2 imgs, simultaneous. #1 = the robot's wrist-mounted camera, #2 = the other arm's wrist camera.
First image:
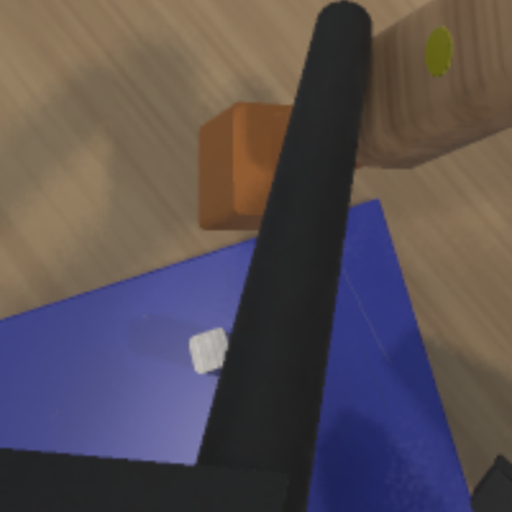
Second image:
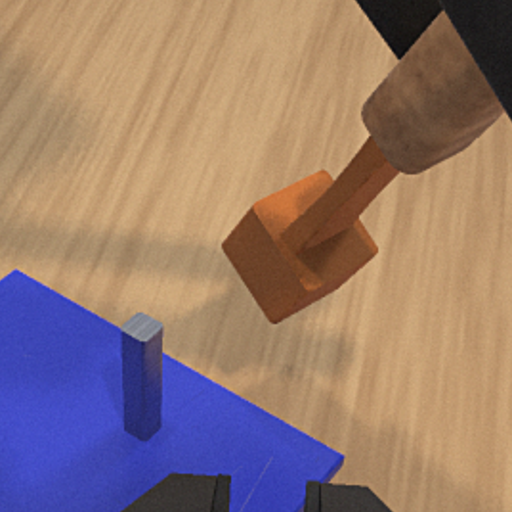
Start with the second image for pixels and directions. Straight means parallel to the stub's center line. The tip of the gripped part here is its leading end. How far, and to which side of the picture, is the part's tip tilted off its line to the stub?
19.4° to the left
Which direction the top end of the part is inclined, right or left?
It is inclined to the right.
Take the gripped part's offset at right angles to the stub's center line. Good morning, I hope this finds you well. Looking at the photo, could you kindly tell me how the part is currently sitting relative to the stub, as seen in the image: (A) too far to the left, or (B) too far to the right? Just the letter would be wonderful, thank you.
B
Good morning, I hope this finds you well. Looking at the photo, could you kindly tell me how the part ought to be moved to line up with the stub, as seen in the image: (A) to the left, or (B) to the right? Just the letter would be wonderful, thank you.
A
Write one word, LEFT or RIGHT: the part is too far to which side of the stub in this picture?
RIGHT
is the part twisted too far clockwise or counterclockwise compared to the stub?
clockwise
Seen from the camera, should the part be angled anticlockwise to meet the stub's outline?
Yes
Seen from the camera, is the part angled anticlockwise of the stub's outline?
No
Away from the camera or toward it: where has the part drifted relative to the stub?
Away from it
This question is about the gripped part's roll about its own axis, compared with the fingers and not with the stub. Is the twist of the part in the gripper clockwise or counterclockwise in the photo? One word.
counterclockwise
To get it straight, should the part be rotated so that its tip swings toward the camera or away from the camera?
Toward the camera
